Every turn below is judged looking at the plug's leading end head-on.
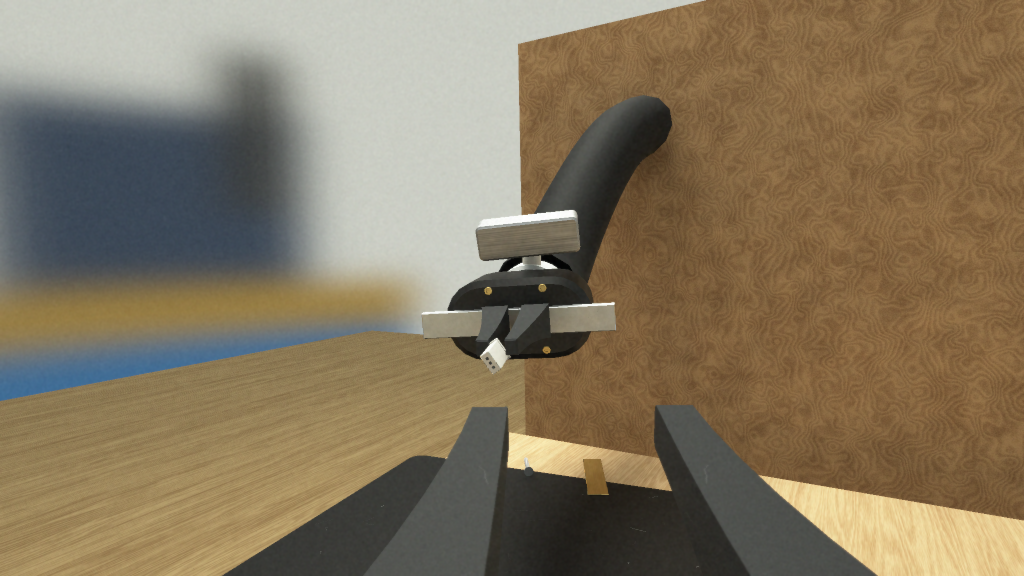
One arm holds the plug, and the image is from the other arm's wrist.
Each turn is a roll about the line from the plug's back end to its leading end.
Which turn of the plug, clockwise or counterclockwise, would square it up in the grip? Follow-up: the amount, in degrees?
Clockwise, 31.9 degrees
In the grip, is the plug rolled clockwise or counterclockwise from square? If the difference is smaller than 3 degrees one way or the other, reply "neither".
Counterclockwise
